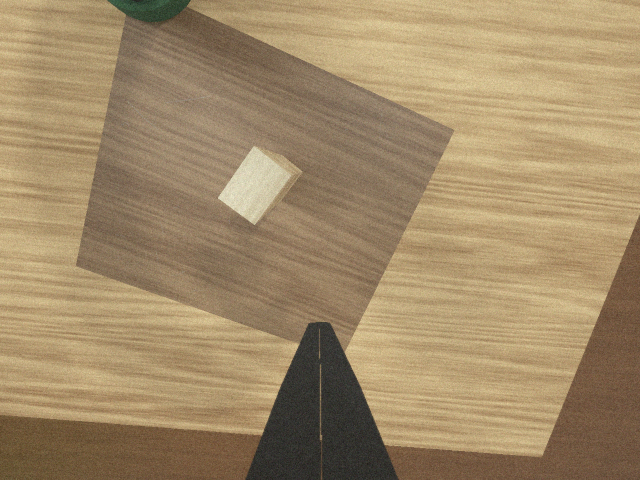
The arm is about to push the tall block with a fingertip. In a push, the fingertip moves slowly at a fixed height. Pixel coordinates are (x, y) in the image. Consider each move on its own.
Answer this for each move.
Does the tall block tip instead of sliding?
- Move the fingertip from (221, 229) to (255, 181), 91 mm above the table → Yes.
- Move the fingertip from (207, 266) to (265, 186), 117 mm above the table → Yes.
